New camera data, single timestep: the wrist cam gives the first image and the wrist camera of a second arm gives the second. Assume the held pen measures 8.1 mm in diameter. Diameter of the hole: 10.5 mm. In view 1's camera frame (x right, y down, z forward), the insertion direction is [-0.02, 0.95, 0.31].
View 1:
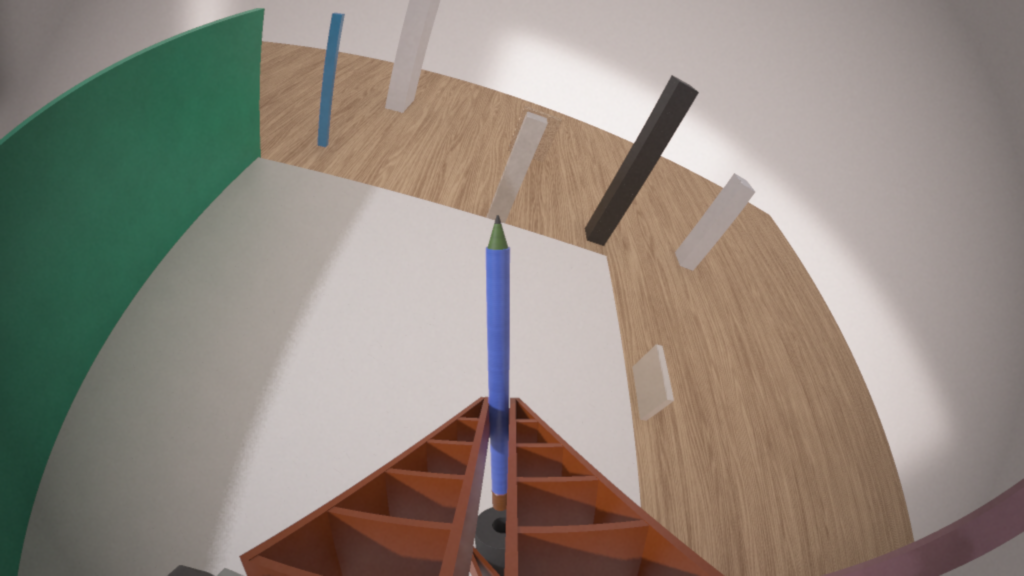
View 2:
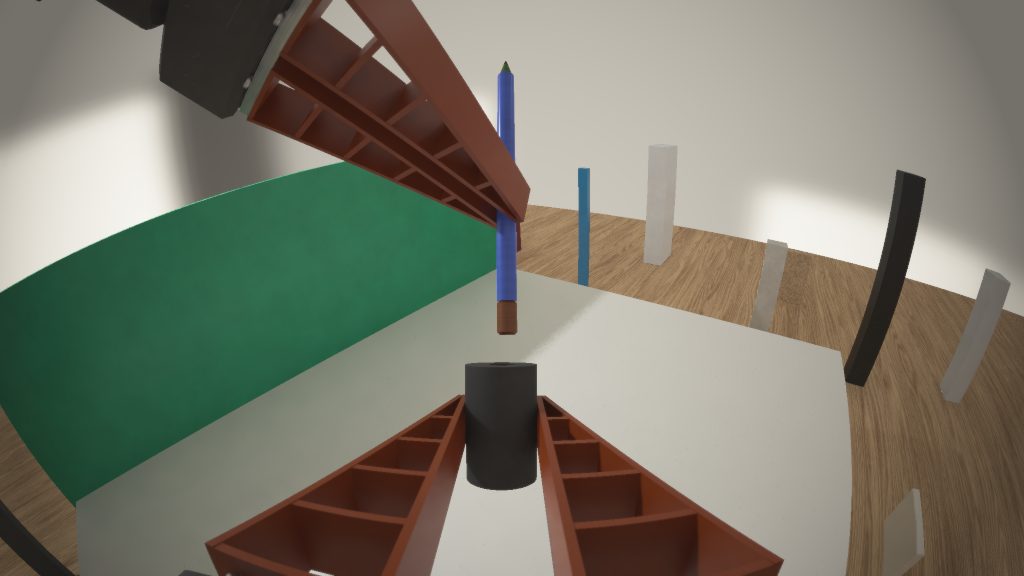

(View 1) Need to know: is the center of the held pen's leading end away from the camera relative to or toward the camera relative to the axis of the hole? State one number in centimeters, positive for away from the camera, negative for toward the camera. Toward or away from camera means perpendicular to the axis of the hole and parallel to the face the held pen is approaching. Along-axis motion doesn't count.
0.39

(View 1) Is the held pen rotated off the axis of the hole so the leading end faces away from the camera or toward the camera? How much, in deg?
0 deg

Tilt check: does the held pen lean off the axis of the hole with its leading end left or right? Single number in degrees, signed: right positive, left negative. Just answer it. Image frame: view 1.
1
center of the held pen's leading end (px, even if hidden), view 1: x=500, y=505
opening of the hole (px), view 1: x=502, y=525
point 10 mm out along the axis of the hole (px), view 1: x=502, y=513
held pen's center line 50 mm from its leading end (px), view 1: x=499, y=429
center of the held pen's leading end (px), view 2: x=507, y=334
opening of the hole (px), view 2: x=502, y=364
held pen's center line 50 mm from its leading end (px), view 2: x=506, y=213
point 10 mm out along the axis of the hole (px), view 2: x=502, y=338
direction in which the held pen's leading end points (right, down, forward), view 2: [0.01, 0.99, -0.15]
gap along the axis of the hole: 1.14 cm
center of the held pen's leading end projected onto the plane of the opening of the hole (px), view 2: x=507, y=363
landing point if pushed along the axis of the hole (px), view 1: x=500, y=519
